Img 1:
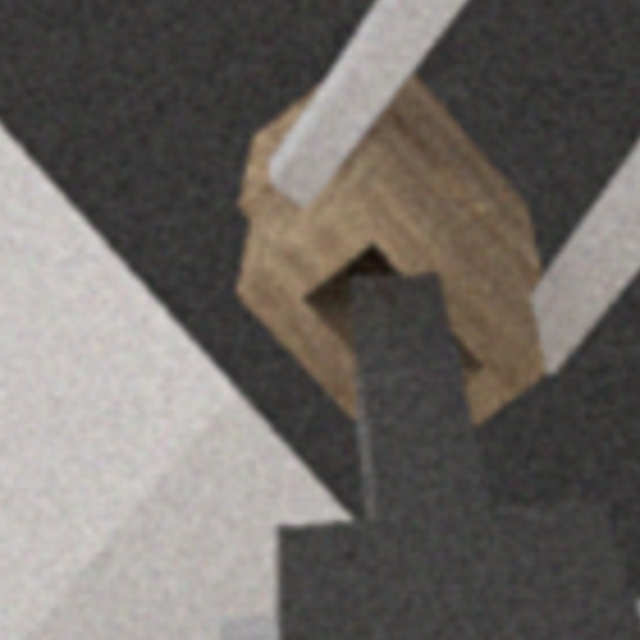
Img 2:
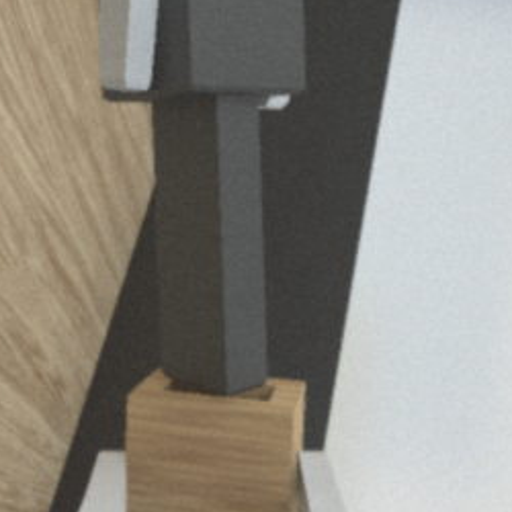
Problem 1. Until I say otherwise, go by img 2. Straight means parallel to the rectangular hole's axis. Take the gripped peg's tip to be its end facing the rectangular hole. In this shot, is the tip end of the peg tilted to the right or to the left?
It's tilted to the right.
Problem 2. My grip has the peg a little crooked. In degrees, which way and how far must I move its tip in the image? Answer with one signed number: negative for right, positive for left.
4.6°
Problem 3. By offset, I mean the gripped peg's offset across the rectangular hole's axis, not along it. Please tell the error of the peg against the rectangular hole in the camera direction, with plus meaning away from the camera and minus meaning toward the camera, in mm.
+1 mm
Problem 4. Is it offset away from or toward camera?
Away
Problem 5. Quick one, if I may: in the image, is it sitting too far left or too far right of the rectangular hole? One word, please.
left
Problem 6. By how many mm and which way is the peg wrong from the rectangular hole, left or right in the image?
2 mm left
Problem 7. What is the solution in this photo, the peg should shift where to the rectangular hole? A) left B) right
B
